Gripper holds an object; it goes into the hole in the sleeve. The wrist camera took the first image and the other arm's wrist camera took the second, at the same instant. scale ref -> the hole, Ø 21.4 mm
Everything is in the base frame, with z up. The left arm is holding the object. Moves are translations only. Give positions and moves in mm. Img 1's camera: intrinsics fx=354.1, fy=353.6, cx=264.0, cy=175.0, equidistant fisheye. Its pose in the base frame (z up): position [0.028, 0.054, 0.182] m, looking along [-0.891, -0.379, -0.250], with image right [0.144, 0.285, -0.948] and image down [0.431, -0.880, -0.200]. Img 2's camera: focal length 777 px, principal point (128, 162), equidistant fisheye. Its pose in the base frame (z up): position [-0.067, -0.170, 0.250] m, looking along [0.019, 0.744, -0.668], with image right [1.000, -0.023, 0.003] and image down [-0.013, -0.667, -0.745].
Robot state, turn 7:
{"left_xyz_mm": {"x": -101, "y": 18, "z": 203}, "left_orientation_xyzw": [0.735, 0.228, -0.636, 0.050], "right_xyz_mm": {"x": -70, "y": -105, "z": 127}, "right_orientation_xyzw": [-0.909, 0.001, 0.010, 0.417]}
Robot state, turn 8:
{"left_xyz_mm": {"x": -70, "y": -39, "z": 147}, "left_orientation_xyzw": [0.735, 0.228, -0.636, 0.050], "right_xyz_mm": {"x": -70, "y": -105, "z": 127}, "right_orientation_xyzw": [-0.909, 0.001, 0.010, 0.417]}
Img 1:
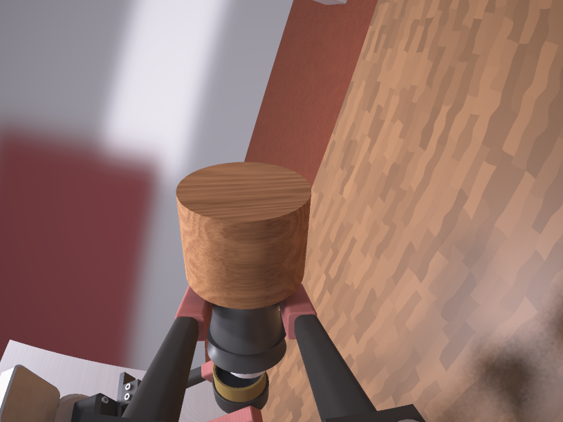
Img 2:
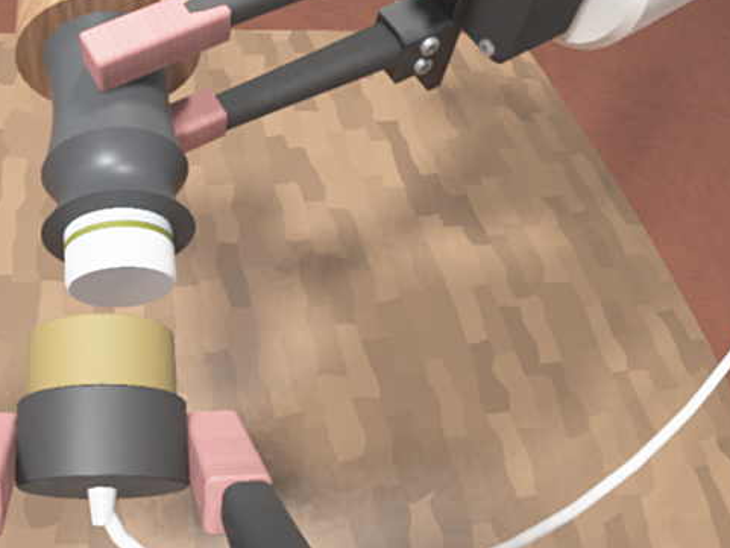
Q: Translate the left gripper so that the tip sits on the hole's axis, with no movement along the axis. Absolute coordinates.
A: {"x": -74, "y": -40, "z": 151}

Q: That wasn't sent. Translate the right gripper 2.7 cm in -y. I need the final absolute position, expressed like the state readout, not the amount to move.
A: {"x": -70, "y": -132, "z": 127}
